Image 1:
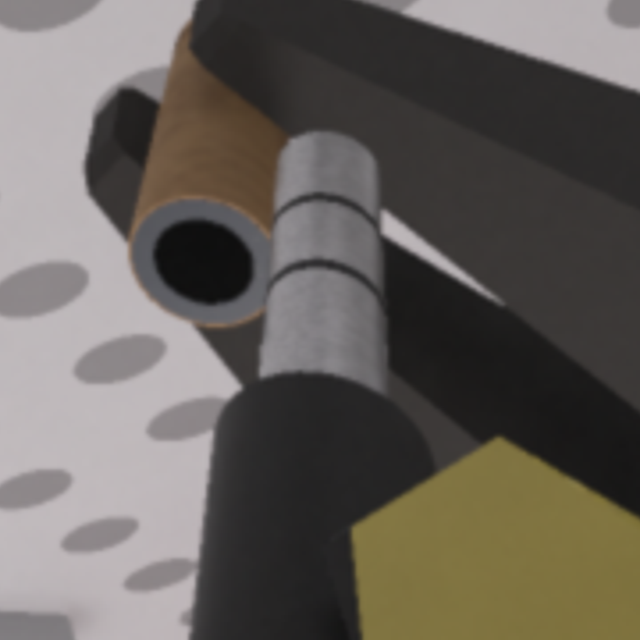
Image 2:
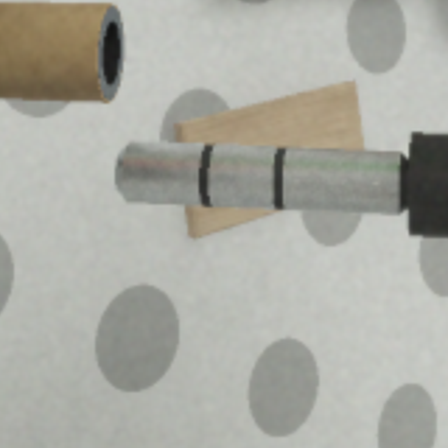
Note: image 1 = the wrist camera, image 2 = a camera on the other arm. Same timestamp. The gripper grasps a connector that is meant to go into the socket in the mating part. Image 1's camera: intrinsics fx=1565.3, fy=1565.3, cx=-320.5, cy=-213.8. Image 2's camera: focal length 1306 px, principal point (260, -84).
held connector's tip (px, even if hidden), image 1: (327, 168)
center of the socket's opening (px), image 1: (203, 261)
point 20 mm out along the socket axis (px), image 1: (176, 442)
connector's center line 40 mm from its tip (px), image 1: (318, 609)
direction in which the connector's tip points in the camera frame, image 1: [0.38, -0.27, 0.89]
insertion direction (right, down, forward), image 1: [0.38, -0.27, 0.89]
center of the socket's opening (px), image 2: (111, 53)
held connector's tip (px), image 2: (120, 171)
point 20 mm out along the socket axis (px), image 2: (299, 58)
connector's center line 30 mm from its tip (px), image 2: (410, 183)
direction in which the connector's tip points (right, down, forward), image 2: [-0.99, -0.01, 0.17]
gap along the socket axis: 1.5 mm
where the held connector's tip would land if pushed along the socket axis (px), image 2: (107, 170)
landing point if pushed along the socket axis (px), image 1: (328, 157)

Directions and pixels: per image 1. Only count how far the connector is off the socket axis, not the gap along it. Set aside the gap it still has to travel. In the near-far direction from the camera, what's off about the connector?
It's too near the camera.

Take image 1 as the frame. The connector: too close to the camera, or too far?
Too close

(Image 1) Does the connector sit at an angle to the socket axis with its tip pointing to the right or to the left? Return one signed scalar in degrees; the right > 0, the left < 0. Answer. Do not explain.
0
